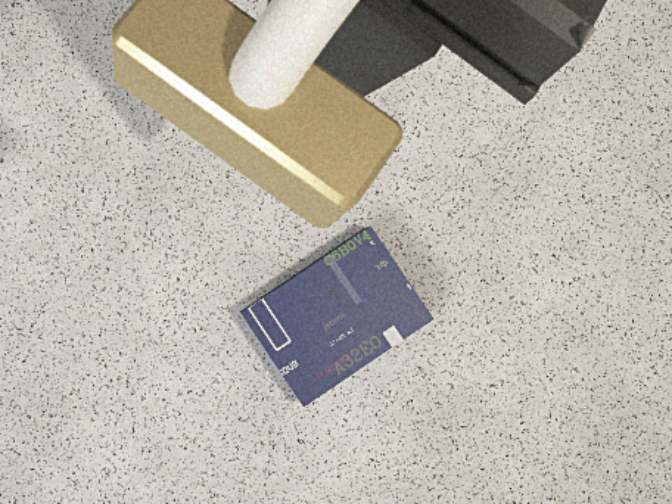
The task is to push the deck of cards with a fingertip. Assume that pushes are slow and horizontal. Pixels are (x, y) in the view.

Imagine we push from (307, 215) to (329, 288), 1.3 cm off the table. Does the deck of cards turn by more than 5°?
No.

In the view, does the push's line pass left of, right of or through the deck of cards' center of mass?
Through it

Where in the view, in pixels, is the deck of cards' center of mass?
(334, 315)

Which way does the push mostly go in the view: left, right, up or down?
down
